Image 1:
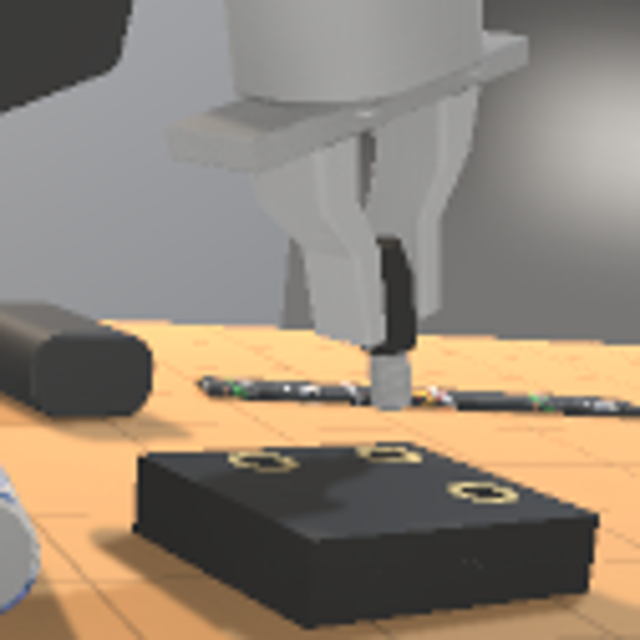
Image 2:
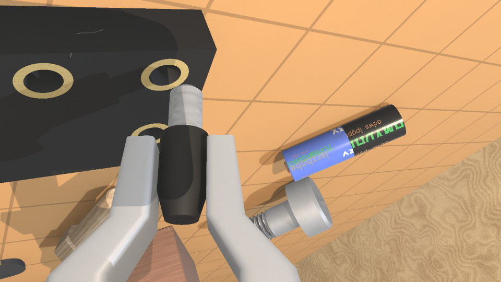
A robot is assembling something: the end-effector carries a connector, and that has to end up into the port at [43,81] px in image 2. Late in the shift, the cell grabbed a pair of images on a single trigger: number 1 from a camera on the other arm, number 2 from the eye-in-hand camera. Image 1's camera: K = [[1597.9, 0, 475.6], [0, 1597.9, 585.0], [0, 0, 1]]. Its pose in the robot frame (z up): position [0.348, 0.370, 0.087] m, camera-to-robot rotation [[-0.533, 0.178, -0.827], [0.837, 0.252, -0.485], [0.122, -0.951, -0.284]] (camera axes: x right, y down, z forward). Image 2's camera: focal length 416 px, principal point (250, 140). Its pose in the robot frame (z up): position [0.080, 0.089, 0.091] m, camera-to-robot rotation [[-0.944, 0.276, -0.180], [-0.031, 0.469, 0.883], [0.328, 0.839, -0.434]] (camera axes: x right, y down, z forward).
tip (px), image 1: (392, 406)
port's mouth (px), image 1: (262, 461)
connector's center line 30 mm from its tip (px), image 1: (382, 269)
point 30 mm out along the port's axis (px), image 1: (275, 308)
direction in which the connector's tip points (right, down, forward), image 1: [0.03, 0.86, 0.52]
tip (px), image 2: (186, 90)
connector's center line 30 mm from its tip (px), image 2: (182, 196)
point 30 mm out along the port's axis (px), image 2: (59, 187)
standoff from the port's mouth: 0.0093 m
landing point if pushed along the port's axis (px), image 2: (177, 64)
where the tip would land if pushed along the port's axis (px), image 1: (387, 449)
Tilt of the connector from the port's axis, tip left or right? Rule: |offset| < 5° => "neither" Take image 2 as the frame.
right
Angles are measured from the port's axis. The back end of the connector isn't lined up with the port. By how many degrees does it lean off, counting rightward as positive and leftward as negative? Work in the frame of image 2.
-17°
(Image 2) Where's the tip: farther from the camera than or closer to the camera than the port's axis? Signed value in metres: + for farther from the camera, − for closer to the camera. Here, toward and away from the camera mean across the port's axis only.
0.0027
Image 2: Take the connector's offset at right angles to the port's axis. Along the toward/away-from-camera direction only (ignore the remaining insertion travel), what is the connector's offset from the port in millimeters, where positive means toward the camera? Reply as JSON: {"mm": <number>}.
{"mm": -2.7}
